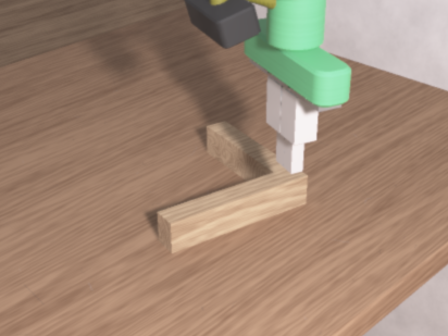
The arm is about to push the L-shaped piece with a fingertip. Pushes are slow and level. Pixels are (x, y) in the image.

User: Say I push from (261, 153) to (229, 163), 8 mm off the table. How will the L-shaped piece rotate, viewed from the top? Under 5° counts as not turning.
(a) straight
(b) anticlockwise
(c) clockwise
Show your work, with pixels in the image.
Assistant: In the image, it goes mostly left.
The center of mass is at (241, 184). Projected to the push's height, it's at (241, 192).
The push's line passes above the center of mass.
Pushing left, above the center of mass, turns it counterclockwise.
Answer: b
